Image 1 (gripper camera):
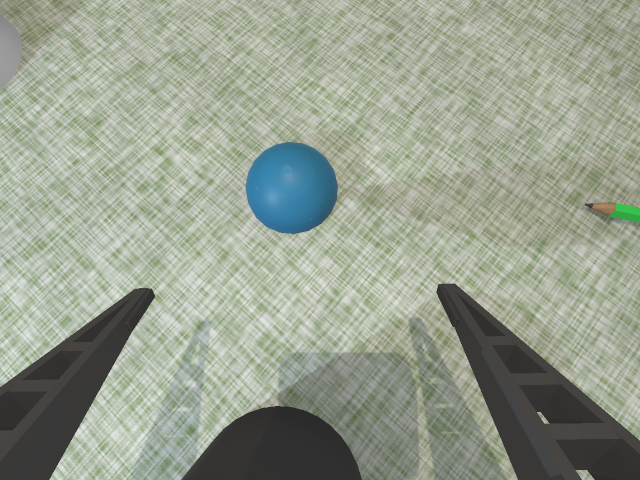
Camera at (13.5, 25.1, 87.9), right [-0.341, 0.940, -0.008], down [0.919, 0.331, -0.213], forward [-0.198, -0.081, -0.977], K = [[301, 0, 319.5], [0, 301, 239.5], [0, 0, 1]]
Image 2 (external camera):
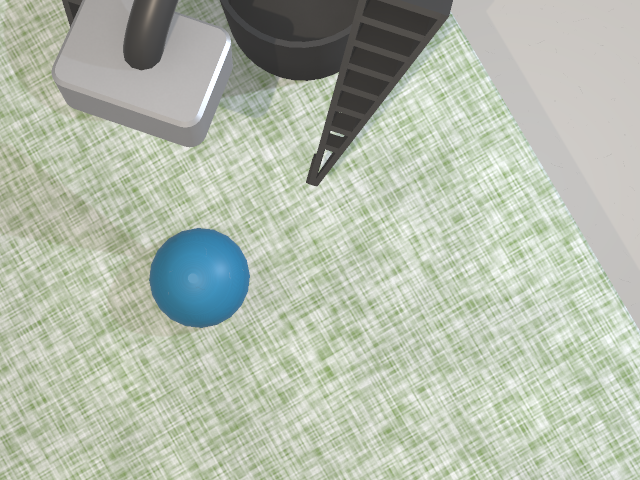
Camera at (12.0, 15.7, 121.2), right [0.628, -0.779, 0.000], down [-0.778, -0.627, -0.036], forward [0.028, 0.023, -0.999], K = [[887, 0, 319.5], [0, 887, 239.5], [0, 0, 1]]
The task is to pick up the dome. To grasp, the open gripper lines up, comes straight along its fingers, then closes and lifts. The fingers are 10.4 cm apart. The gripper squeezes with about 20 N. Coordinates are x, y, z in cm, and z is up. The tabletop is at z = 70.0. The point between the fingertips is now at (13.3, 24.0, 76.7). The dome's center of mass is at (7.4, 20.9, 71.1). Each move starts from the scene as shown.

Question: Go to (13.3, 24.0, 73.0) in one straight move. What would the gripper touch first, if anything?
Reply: Nothing

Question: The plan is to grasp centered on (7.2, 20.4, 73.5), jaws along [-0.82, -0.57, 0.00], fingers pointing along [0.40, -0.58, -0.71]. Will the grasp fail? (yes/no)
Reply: yes
